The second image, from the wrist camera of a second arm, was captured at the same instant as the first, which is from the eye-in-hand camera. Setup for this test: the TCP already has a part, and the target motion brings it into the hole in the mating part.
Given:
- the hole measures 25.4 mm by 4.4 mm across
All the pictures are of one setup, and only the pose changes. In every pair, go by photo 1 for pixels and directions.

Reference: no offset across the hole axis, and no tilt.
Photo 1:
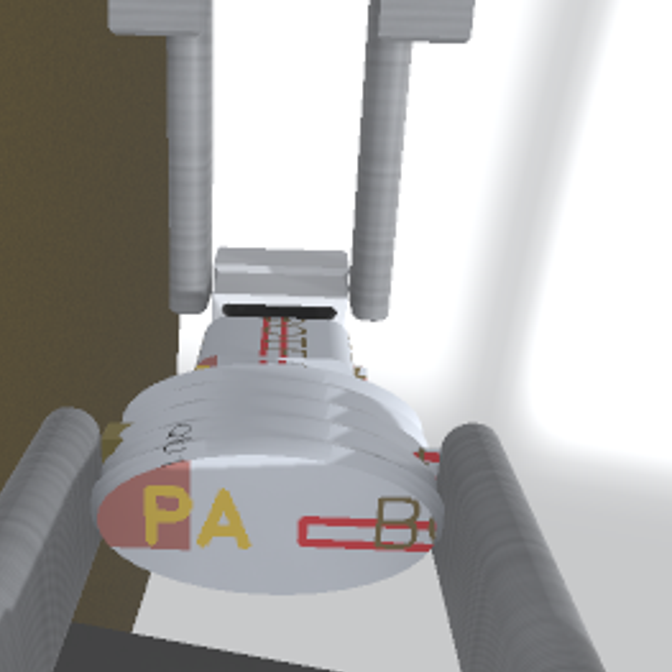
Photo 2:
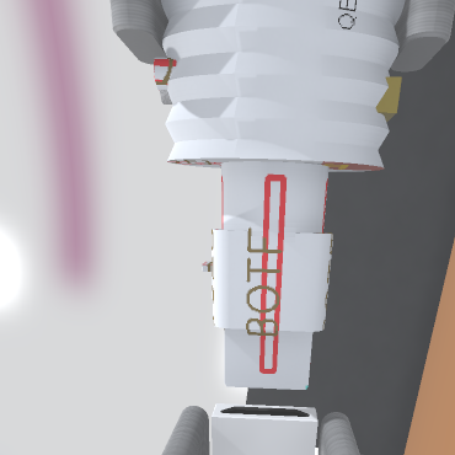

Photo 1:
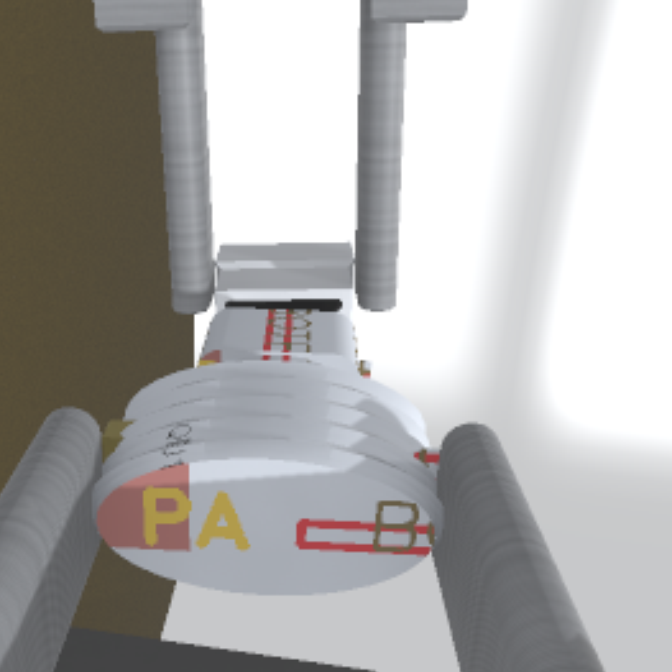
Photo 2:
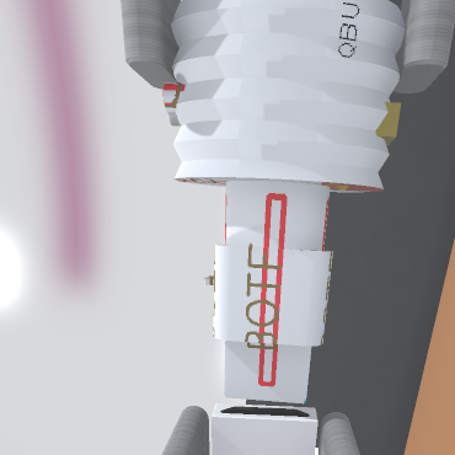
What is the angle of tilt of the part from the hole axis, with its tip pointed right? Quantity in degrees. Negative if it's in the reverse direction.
1
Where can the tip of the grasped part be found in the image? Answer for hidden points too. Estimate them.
(284, 317)

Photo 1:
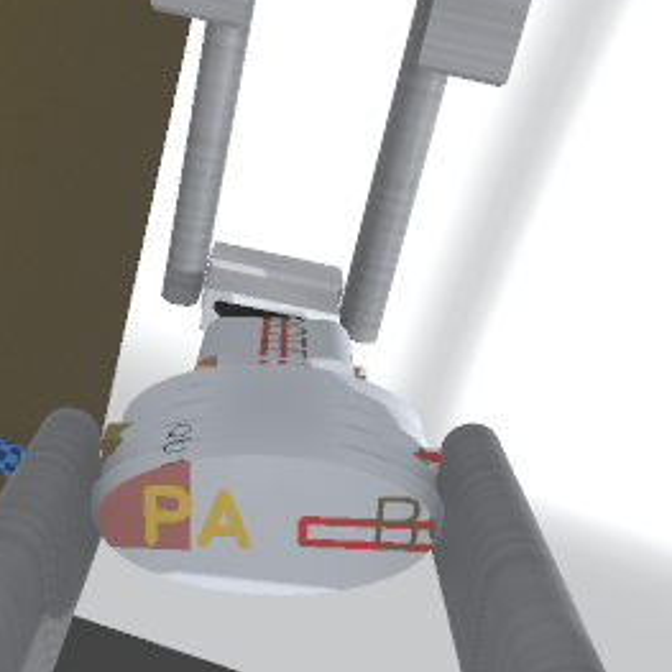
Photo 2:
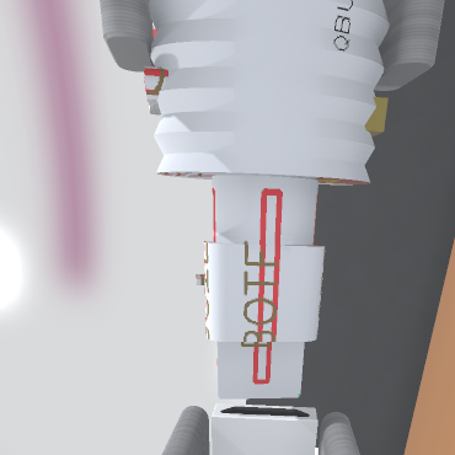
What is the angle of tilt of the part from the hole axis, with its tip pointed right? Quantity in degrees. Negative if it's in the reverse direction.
0
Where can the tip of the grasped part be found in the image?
(278, 328)

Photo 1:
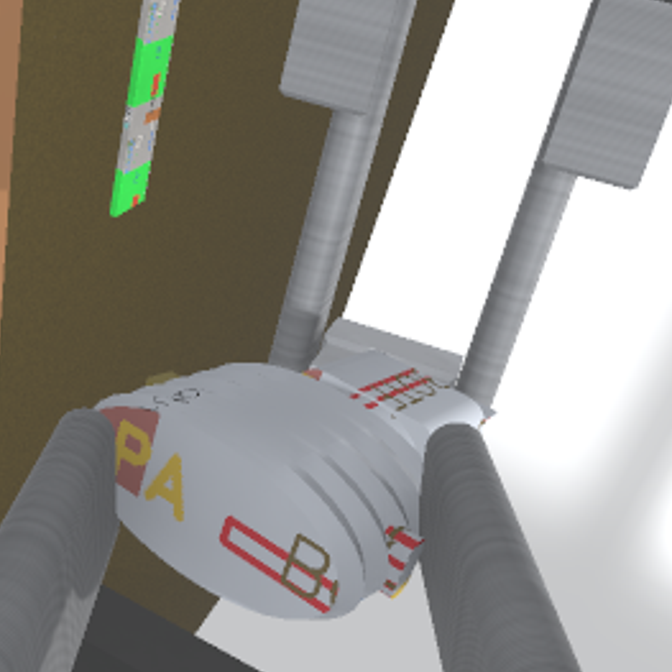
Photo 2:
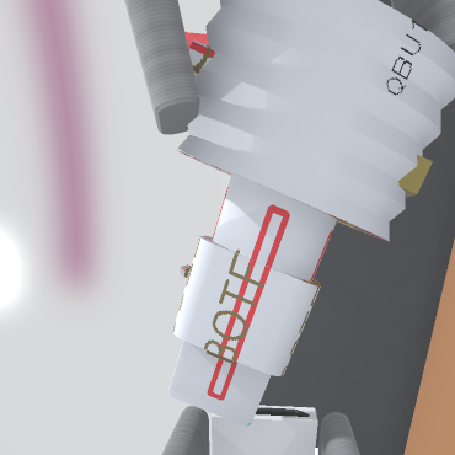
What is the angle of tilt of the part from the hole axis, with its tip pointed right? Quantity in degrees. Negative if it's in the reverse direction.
19
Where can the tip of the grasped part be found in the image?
(446, 393)

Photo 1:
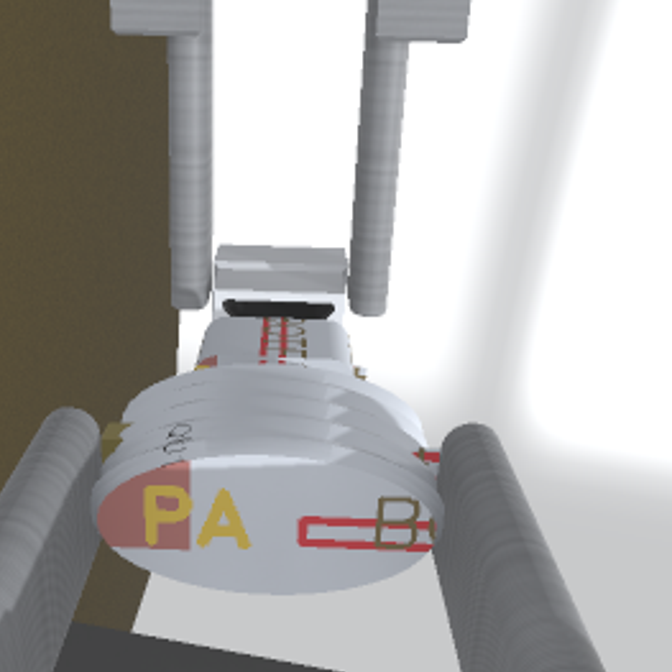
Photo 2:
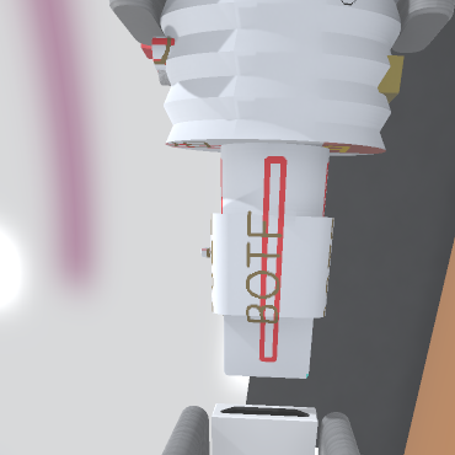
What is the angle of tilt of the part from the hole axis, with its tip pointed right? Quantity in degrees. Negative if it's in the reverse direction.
0
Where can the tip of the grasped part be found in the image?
(277, 328)
